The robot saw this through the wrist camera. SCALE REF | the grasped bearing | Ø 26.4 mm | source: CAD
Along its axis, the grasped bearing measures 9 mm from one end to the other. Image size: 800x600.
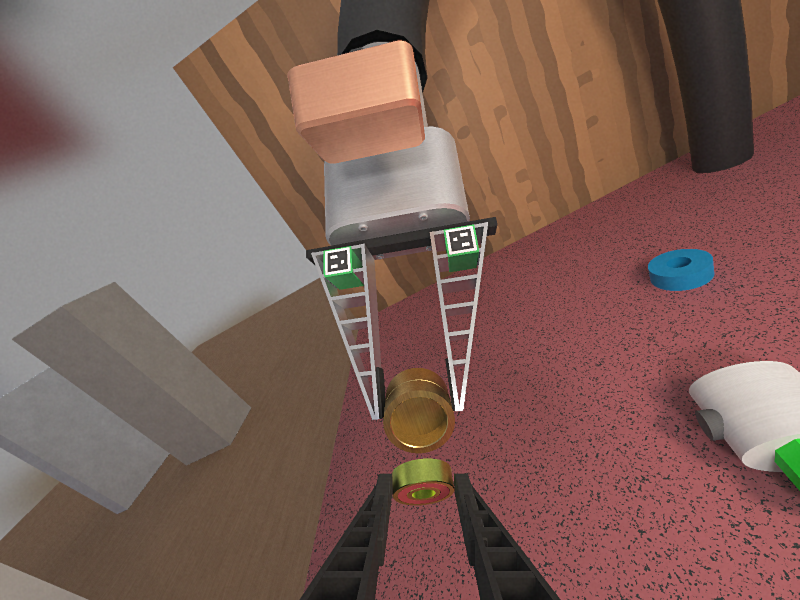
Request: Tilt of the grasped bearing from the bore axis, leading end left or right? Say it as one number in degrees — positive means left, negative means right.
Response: 2
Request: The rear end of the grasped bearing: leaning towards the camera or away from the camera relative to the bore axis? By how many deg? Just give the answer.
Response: 25° away
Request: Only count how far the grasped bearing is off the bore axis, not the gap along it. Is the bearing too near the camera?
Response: No
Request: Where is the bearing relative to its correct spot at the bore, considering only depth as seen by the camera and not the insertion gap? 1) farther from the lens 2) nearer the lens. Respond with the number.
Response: 1
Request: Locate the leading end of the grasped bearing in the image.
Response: (421,472)
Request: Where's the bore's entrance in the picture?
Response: (419,422)
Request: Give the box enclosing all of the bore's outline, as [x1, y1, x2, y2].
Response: [391, 397, 447, 446]
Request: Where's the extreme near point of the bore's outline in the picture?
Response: (417,397)
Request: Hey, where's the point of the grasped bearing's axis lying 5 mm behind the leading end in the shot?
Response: (422,484)
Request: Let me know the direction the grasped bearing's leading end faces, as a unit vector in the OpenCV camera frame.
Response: [-0.08, -0.62, 0.78]
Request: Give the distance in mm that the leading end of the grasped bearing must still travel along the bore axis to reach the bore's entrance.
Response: 15.1 mm
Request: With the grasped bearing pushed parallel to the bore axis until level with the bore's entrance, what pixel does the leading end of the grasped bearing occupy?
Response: (419,448)
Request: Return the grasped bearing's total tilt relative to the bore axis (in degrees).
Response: 25
